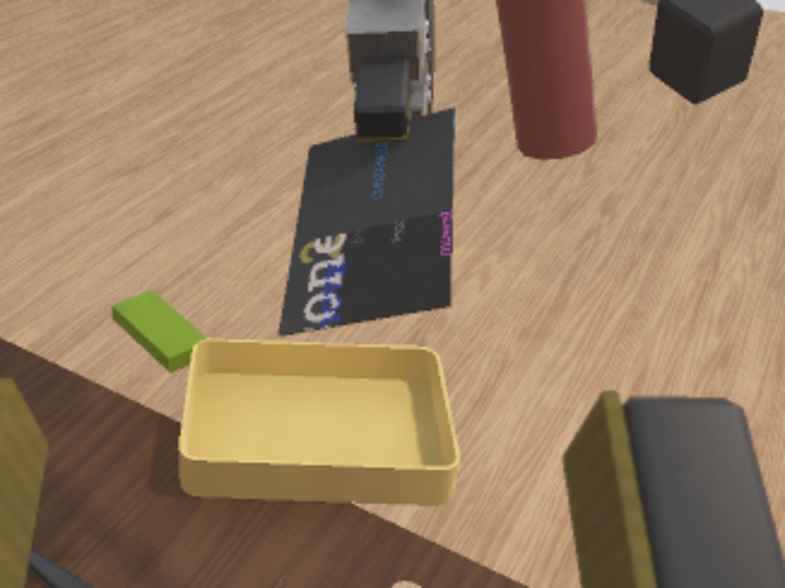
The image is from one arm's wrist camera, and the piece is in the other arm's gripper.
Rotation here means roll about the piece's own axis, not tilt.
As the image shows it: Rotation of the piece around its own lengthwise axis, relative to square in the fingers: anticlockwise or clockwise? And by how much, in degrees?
17° anticlockwise
